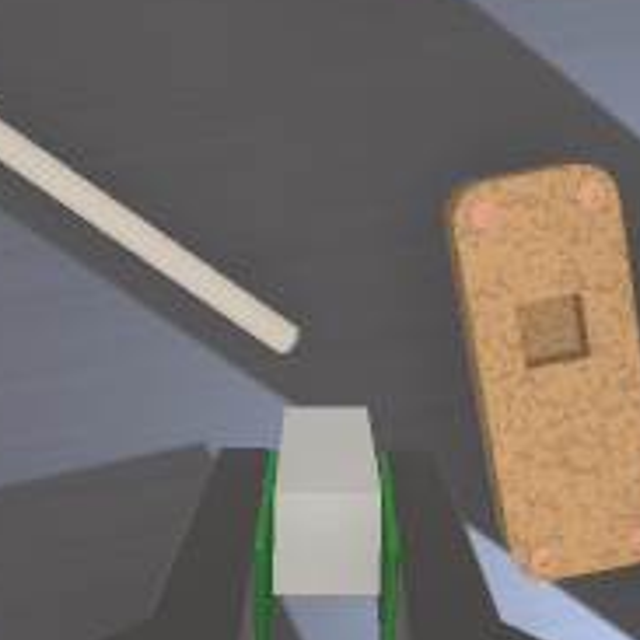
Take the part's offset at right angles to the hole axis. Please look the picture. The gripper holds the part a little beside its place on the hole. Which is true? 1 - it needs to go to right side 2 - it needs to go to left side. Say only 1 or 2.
1

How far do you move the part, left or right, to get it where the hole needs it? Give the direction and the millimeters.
41 mm right

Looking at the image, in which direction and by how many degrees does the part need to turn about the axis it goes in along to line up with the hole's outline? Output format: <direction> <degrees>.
counterclockwise 12

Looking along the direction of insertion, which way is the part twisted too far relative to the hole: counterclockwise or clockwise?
clockwise

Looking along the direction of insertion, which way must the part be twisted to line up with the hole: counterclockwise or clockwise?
counterclockwise

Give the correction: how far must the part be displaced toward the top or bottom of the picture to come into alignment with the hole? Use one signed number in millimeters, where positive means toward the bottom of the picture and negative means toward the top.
-9 mm

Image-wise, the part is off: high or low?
Low
